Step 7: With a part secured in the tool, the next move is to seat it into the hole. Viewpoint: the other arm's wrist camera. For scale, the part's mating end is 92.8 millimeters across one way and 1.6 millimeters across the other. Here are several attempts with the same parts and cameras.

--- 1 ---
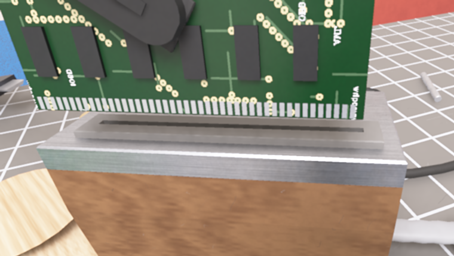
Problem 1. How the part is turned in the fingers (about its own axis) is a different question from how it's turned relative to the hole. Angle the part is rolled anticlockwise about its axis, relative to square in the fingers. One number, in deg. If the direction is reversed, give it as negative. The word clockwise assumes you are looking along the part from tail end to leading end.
0
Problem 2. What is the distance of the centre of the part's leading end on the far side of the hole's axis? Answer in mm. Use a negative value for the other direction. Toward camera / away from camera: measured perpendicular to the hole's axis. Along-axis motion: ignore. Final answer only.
-17.8
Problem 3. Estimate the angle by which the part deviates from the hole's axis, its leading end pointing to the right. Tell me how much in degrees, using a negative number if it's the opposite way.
-2
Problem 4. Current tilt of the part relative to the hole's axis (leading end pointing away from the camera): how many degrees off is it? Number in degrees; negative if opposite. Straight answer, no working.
-5
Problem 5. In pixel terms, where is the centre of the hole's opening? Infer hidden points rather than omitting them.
(225,125)
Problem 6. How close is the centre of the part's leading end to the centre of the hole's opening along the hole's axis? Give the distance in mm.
13.8 mm

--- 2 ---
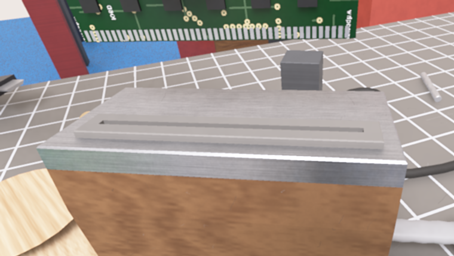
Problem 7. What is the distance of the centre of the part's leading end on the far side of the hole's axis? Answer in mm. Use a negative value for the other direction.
11.2
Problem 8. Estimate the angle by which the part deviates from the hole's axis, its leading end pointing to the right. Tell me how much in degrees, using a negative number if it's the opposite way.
3
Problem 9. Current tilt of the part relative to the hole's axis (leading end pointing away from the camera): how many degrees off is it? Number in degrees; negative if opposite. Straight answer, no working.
7
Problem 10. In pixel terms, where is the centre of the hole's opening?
(225,125)
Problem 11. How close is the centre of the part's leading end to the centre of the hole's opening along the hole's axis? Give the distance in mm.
26.3 mm

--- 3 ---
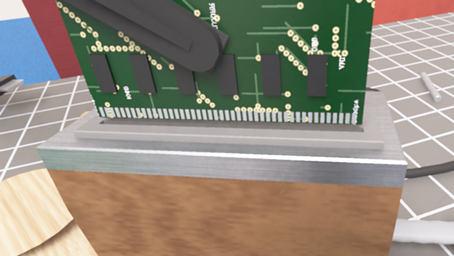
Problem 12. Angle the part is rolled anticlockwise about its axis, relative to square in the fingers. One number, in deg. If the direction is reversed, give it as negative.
0
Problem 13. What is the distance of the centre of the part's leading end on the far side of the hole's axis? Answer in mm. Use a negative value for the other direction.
0.0
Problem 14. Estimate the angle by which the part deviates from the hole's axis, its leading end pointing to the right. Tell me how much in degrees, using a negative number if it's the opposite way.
0
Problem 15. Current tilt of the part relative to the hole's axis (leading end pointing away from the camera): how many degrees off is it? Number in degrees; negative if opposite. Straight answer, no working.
0
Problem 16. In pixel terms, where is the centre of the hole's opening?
(225,125)
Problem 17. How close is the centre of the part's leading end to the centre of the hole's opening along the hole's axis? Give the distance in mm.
2.2 mm

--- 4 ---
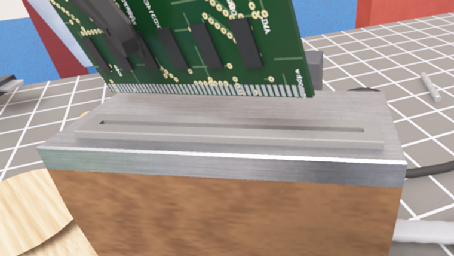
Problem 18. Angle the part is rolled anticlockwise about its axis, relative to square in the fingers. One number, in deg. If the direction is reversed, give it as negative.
23
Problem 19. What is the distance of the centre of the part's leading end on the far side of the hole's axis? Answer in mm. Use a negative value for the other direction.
5.9
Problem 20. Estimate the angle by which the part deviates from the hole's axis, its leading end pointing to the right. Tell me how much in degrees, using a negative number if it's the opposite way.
15
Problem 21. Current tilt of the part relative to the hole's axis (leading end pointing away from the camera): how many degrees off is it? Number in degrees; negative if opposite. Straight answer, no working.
3
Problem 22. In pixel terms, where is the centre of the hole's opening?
(225,125)
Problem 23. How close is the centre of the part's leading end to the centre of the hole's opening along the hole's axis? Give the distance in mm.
10.9 mm

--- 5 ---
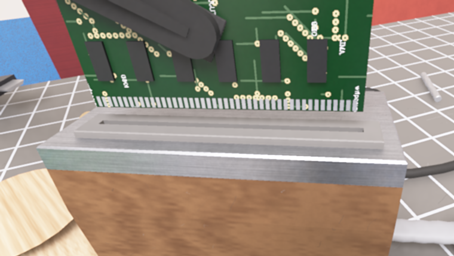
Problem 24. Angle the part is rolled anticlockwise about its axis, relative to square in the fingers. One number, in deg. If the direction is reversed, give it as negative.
0
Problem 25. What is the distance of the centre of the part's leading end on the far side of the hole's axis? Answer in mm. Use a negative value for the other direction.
0.6
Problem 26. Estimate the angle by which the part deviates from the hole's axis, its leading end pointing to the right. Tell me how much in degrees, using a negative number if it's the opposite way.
0
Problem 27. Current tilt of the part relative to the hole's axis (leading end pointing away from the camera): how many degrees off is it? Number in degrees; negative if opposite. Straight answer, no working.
0
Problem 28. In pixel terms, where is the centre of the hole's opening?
(225,125)
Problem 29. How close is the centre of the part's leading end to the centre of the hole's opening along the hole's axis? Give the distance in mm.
6.2 mm

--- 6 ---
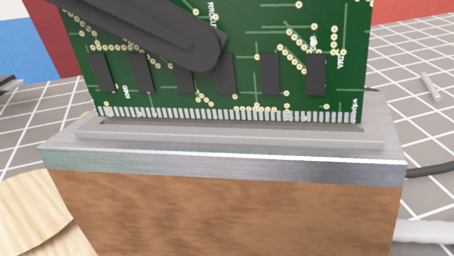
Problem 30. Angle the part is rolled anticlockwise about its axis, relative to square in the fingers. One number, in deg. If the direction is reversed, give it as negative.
-7
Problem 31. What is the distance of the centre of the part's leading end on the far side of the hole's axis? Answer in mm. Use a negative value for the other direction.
0.3
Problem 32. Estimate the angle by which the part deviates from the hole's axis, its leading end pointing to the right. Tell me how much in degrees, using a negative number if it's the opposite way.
0
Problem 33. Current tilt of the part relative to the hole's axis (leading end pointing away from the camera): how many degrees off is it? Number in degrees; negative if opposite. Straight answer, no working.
0
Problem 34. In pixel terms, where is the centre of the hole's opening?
(225,125)
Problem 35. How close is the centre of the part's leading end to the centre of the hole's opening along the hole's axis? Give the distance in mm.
2.5 mm

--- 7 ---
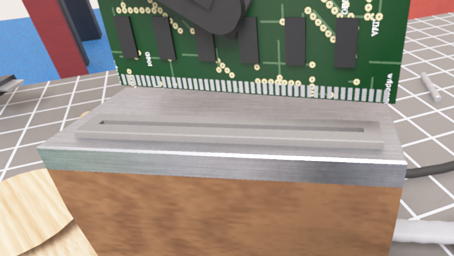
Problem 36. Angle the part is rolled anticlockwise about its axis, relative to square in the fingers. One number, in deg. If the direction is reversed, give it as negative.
-5
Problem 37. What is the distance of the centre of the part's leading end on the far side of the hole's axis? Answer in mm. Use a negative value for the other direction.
-3.8
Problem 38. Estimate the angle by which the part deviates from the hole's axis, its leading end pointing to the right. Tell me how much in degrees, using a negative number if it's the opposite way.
-1
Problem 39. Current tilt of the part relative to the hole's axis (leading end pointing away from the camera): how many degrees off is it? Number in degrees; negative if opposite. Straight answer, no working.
-3
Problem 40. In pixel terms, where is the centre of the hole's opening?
(225,125)
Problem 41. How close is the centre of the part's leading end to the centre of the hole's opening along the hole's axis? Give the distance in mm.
12.7 mm

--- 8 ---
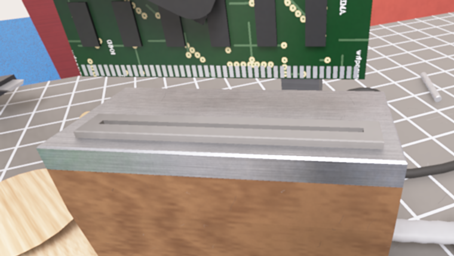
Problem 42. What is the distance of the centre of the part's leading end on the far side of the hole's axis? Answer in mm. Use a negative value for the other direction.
0.0
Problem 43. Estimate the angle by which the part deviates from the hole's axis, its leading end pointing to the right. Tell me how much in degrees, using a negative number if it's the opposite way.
0
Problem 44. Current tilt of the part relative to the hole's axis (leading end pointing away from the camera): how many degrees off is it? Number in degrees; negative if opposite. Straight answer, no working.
0
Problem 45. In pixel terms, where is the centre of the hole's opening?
(225,125)
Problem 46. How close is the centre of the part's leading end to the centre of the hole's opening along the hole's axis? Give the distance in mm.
17.3 mm
